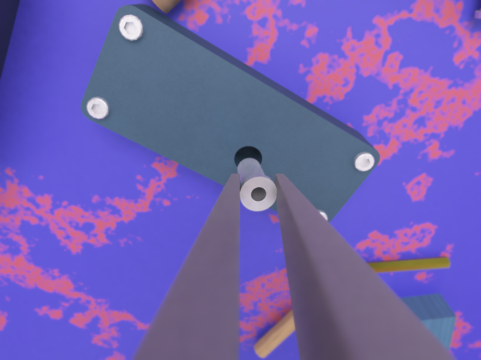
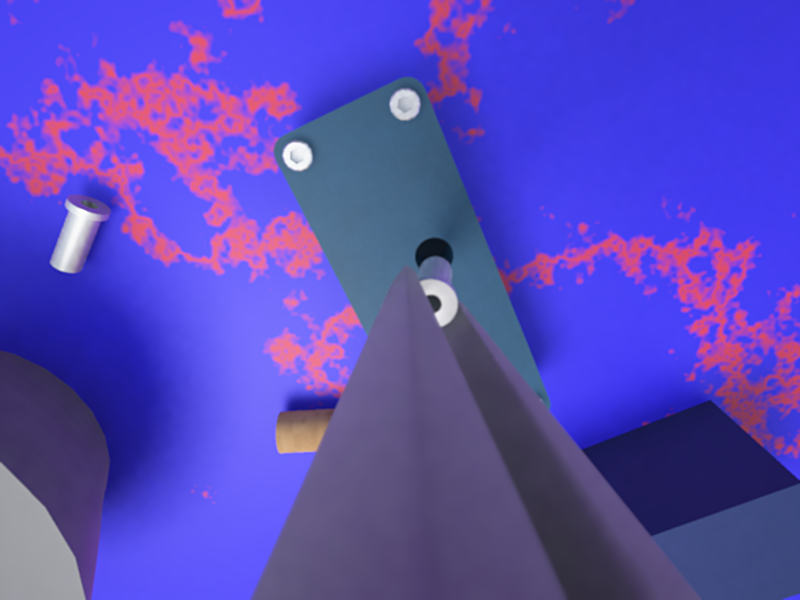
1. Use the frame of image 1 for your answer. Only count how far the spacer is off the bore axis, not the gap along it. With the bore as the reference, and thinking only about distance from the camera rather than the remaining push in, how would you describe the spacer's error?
Closer to the camera than the target

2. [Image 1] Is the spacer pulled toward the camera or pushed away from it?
pulled

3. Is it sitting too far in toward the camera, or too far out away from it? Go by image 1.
Too far in toward the camera

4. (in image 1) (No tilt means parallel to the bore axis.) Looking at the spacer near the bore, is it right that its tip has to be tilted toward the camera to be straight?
Yes

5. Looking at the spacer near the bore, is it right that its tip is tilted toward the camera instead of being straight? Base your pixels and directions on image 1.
No

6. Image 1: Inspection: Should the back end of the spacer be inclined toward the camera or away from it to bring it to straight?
The back end should be inclined 5° away from the camera.

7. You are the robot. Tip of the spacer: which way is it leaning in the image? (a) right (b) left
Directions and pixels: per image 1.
b

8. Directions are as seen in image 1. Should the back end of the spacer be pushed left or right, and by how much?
Left, 5°

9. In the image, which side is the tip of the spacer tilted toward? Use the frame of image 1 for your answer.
Left
